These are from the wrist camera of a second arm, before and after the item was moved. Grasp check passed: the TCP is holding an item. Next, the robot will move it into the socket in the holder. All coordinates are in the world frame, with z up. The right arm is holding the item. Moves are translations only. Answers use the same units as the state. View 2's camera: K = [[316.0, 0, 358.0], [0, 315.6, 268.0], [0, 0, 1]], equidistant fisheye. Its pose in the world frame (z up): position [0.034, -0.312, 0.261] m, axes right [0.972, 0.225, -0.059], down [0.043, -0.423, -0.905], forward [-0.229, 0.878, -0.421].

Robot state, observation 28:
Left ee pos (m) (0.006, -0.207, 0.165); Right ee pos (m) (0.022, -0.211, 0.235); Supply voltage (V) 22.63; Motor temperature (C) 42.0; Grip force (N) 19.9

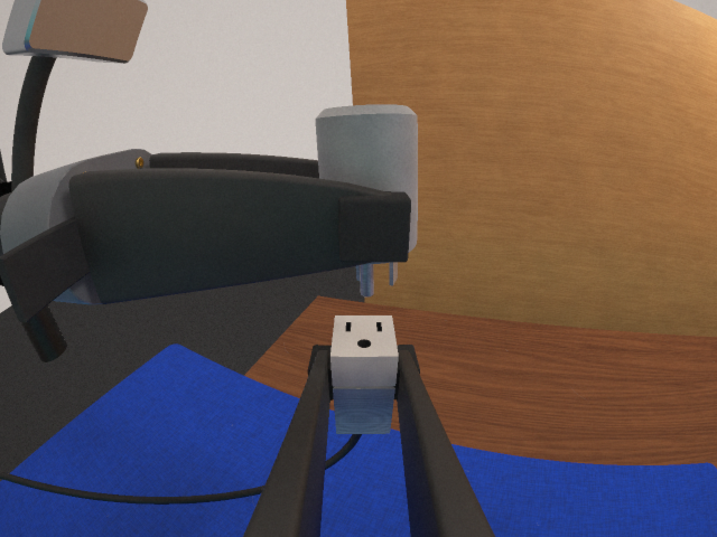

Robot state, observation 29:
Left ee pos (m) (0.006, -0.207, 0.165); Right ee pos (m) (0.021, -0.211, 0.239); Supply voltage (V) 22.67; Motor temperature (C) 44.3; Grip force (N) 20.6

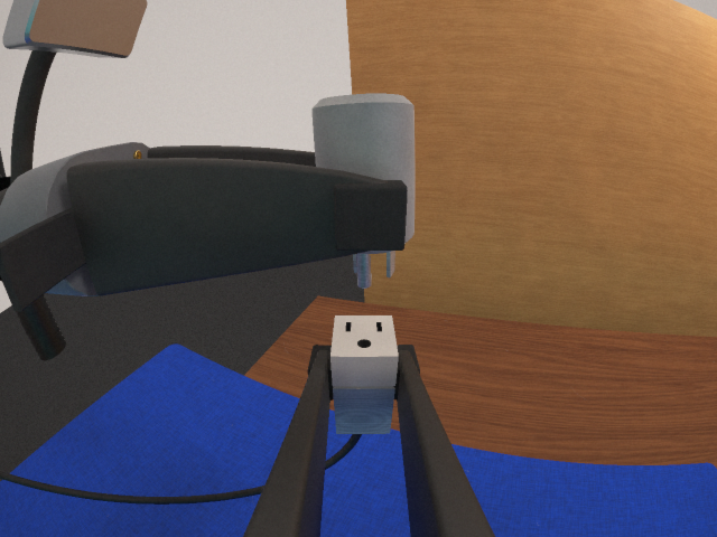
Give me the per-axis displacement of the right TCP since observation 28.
(-0.001, 0.000, 0.004)
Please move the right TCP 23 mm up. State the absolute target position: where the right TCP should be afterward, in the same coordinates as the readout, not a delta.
(0.021, -0.211, 0.262)
